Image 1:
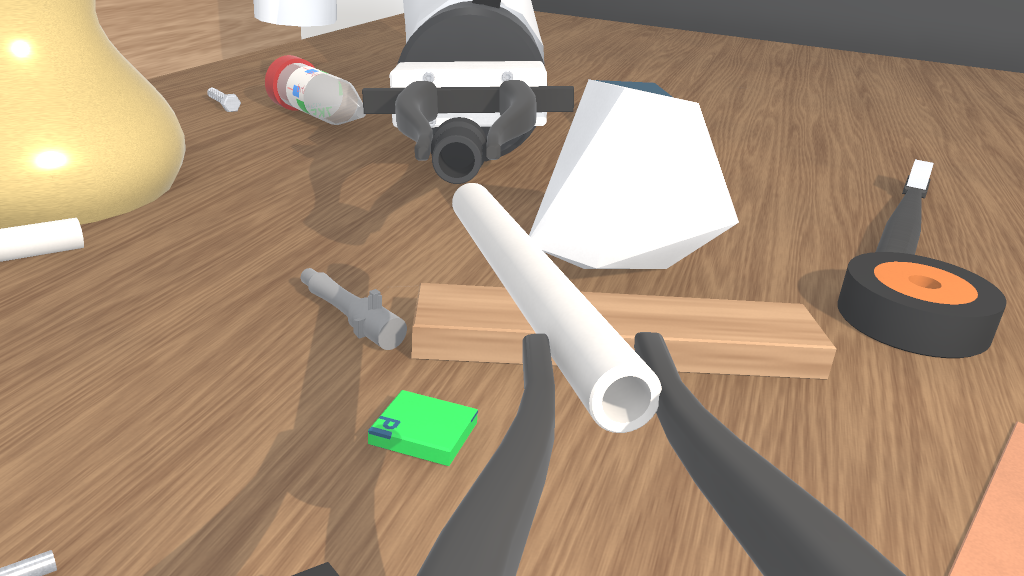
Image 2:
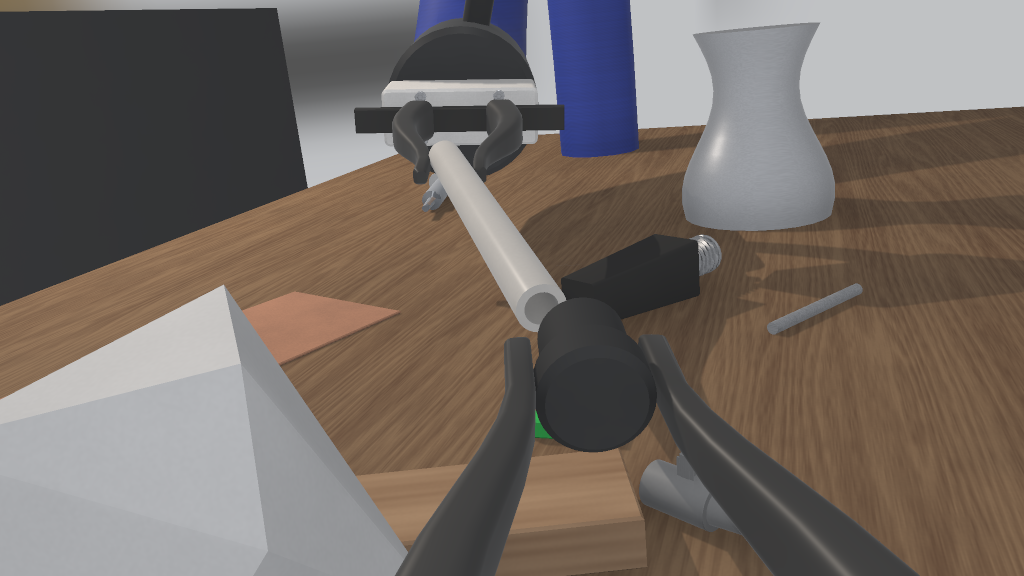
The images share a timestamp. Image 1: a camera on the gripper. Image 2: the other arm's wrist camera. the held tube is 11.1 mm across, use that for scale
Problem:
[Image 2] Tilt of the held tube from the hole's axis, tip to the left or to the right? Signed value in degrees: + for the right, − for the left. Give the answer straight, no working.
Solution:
+11
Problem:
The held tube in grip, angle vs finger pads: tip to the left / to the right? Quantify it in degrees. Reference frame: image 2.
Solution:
12 degrees right
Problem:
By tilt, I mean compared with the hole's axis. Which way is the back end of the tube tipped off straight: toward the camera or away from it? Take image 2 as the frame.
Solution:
The back end is tipped toward the camera.
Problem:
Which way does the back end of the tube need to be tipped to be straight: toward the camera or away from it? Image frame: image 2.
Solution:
The back end needs to be tipped away from the camera.
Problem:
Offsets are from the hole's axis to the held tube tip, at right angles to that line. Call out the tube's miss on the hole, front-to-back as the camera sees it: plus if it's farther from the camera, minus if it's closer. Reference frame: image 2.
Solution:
+4.8 mm
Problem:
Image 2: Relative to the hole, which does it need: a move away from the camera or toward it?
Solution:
toward
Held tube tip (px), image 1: [471, 202]
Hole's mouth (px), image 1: [456, 160]
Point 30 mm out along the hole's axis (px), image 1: [451, 185]
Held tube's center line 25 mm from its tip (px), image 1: [488, 224]
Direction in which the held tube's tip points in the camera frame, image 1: [-0.22, -0.32, 0.92]
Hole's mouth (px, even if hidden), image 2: [580, 337]
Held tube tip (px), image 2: [541, 308]
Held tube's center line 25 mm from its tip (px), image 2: [513, 264]
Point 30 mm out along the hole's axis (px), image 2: [566, 276]
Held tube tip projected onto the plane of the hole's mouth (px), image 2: [550, 367]
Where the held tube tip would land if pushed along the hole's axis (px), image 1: [474, 178]
